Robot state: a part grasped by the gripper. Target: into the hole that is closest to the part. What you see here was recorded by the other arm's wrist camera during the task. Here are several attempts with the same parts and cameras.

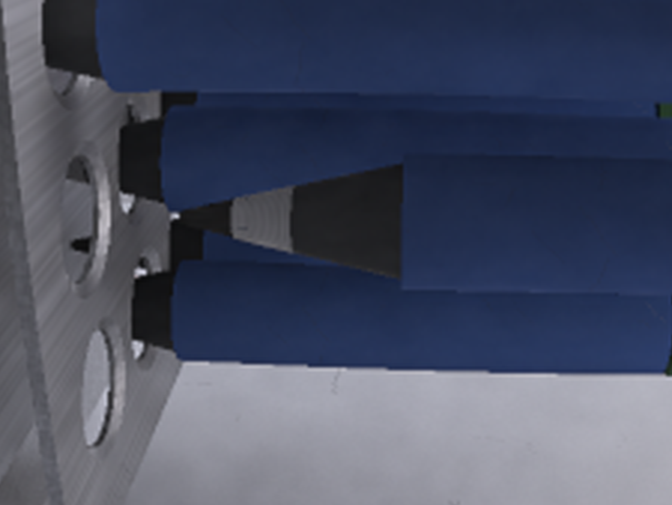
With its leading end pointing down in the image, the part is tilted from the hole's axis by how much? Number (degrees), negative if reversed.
0.4
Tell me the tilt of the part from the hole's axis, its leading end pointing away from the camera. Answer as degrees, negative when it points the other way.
0.9
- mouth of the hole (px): (87, 219)
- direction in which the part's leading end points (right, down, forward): [-0.99, -0.02, 0.15]
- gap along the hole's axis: 14.4 mm

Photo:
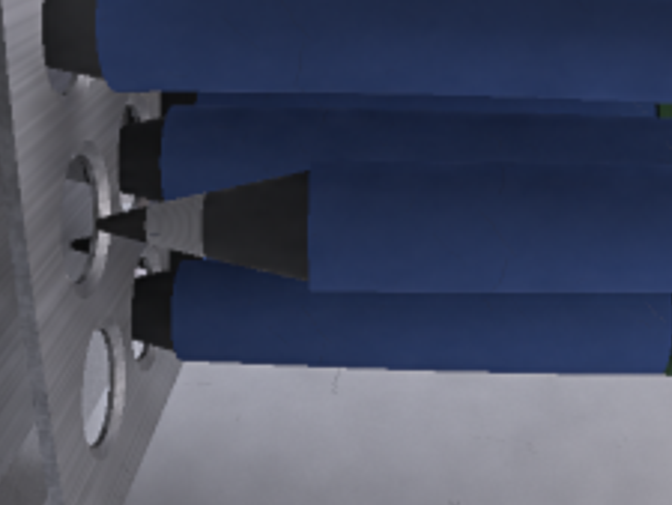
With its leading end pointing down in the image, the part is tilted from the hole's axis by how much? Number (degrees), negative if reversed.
1.1
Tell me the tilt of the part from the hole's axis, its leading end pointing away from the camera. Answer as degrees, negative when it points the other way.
-2.8
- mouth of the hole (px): (87, 219)
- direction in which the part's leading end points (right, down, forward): [-1.00, -0.01, 0.08]
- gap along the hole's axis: 2.1 mm

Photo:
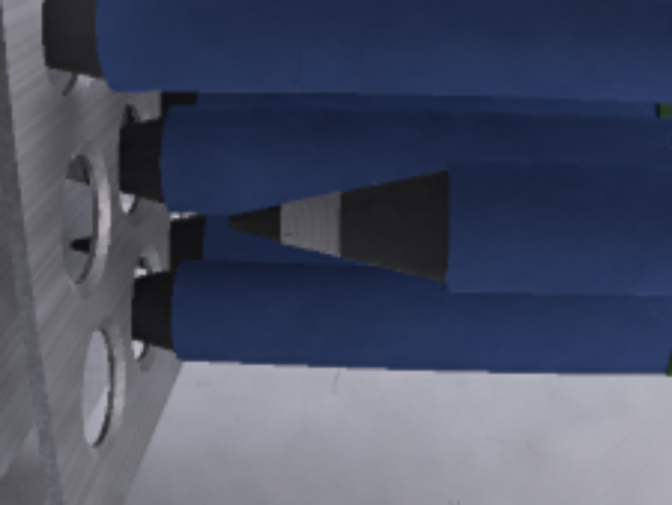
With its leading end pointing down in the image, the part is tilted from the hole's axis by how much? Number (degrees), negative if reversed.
0.4
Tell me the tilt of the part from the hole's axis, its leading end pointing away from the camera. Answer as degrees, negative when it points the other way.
-0.4
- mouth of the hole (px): (87, 219)
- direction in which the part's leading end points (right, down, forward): [-0.99, -0.02, 0.13]
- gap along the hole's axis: 20.2 mm

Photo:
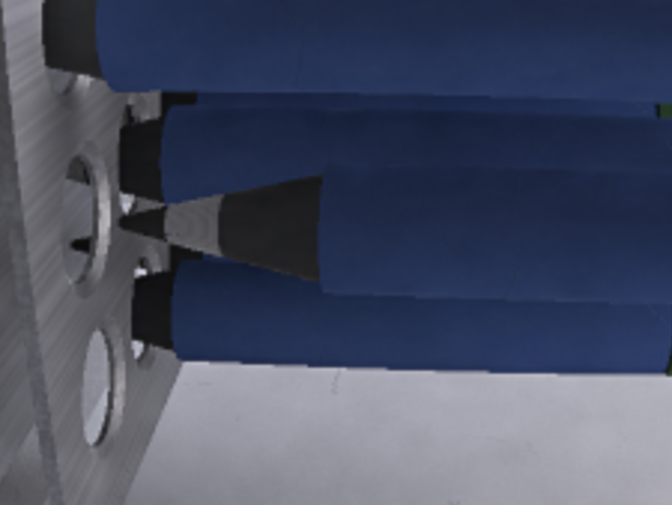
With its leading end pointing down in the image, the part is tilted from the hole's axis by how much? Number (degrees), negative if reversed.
-0.1
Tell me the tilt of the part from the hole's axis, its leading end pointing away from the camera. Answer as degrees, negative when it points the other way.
2.7
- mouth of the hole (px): (87, 219)
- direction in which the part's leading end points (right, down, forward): [-0.98, -0.03, 0.18]
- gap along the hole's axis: 4.1 mm

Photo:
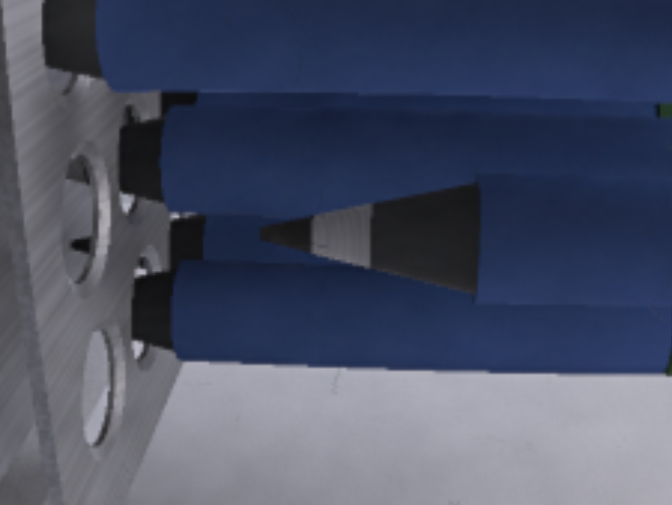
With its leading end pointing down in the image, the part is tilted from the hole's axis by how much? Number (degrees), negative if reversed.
0.3
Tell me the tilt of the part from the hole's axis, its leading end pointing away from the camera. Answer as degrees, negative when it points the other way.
0.1
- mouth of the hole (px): (87, 219)
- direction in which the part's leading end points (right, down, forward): [-0.99, -0.02, 0.13]
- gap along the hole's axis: 24.3 mm

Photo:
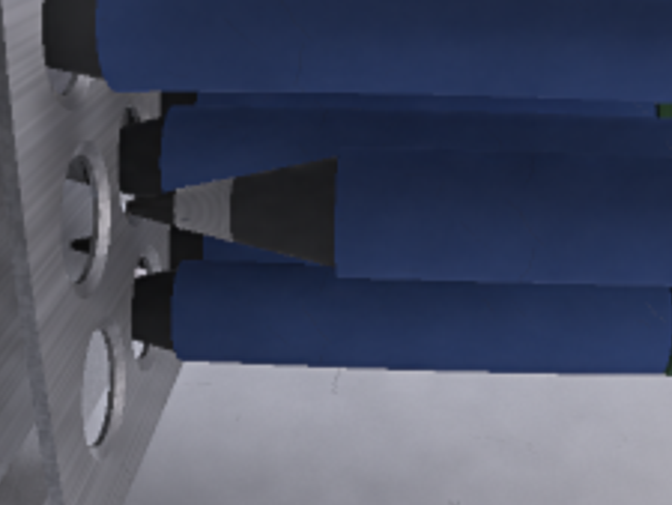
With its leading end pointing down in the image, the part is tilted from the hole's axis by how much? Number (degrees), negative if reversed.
0.0
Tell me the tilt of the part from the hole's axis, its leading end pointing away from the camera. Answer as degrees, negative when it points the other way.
0.0
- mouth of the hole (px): (87, 219)
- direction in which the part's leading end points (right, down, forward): [-0.99, -0.03, 0.13]
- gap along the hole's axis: 5.8 mm

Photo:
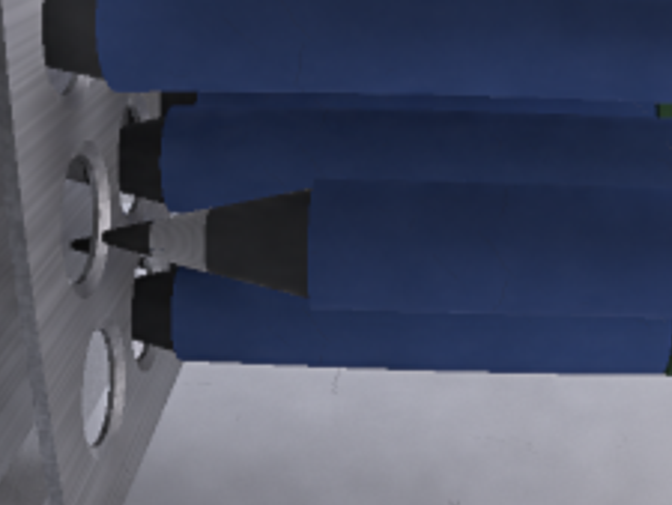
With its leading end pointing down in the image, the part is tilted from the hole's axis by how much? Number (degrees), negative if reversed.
0.0
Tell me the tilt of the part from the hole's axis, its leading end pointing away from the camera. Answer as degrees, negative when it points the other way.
0.0
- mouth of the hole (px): (87, 219)
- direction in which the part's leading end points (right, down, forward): [-0.99, -0.03, 0.13]
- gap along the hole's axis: 2.5 mm

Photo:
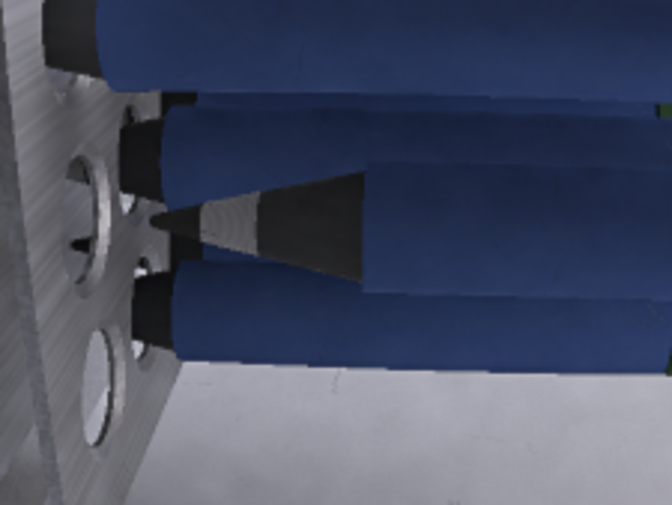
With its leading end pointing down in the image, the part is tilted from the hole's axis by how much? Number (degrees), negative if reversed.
0.0
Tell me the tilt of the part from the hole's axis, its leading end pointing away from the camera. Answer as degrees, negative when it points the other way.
0.0
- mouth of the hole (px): (87, 219)
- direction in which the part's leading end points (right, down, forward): [-0.99, -0.03, 0.13]
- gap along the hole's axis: 9.3 mm
